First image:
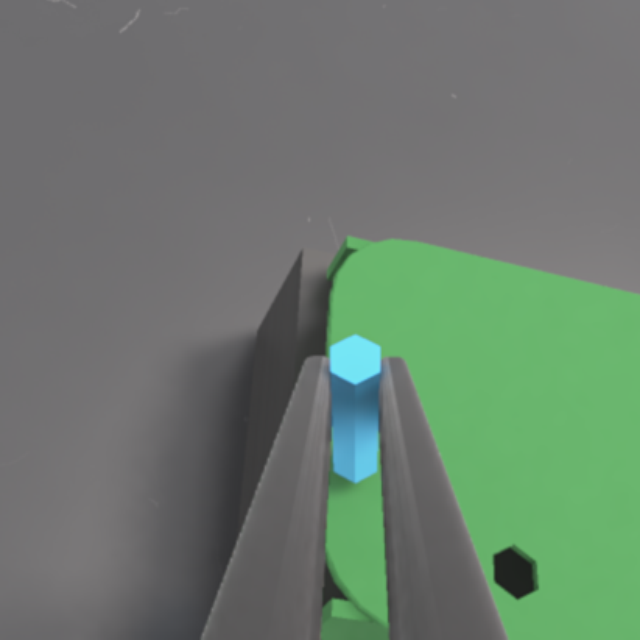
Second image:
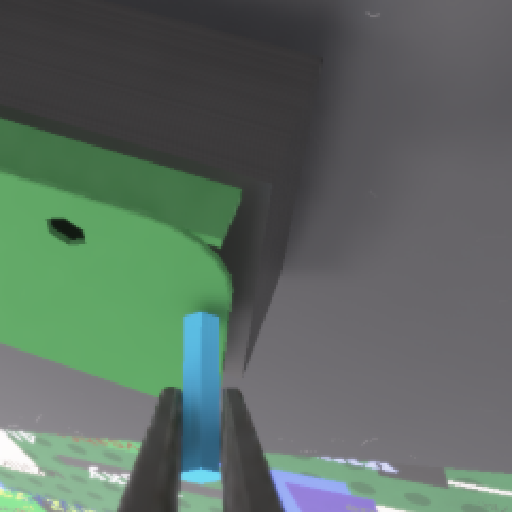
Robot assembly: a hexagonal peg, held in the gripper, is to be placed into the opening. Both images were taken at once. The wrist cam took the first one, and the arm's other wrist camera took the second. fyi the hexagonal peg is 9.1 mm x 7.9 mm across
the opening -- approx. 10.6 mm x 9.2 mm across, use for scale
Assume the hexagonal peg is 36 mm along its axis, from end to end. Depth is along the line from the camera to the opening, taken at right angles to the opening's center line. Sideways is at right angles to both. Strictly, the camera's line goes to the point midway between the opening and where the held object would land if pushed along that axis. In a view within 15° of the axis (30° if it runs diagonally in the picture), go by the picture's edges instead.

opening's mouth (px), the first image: [515, 571]
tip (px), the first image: [355, 460]
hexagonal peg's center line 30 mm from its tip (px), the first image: [355, 378]
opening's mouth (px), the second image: [65, 231]
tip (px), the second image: [201, 321]
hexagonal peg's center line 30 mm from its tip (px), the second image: [201, 447]
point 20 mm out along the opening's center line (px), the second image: [26, 303]
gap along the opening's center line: 2.7 mm
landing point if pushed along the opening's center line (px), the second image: [205, 312]
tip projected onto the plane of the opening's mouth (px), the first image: [350, 465]
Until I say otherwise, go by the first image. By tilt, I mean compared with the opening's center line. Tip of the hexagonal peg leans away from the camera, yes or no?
Yes
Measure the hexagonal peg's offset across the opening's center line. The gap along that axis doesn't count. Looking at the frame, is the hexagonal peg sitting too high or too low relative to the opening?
Too high
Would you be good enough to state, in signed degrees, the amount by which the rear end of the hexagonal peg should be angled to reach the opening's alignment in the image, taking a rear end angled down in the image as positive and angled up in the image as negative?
+15°
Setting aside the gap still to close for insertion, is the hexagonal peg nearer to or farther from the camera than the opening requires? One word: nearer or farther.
nearer
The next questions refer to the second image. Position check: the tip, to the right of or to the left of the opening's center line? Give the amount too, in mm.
right, 36.2 mm
